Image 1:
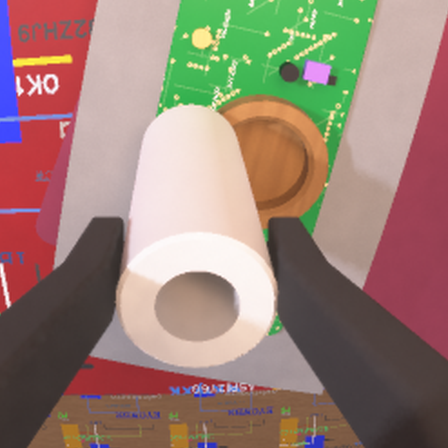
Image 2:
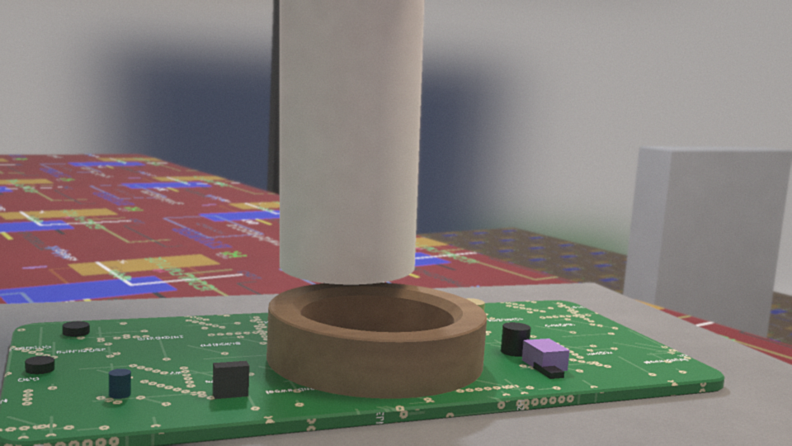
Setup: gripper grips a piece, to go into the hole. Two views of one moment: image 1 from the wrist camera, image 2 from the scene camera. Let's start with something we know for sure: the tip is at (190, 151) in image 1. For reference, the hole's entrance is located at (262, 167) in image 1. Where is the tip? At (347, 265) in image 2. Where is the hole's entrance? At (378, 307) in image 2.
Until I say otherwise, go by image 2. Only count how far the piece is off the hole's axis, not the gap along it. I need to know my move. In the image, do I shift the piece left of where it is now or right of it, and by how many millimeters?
Right of it, 9 mm

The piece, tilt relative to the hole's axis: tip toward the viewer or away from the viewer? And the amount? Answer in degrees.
away, 3°

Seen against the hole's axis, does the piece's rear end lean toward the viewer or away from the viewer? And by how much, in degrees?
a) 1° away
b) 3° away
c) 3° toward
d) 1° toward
c

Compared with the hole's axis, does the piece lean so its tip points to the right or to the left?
right

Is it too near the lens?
No

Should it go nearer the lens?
Yes
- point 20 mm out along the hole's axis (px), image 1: (268, 184)
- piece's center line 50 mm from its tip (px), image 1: (192, 205)
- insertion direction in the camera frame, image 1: [0.00, -0.29, 0.96]
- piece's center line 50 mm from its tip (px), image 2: (350, 82)
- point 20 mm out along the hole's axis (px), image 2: (382, 226)
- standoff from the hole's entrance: 4 mm
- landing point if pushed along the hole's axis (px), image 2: (346, 278)
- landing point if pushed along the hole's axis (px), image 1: (190, 148)

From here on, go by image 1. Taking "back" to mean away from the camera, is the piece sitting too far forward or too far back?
too far forward

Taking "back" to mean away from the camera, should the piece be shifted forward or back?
back
